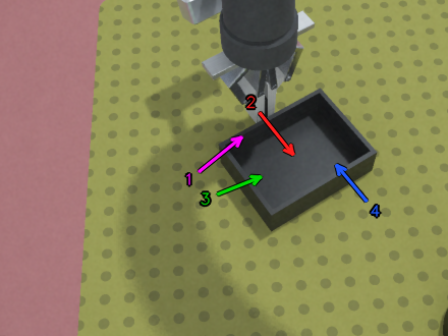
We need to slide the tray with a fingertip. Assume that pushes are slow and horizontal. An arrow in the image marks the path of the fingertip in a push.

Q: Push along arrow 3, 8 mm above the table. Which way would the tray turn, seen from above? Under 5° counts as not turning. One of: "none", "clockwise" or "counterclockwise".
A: none
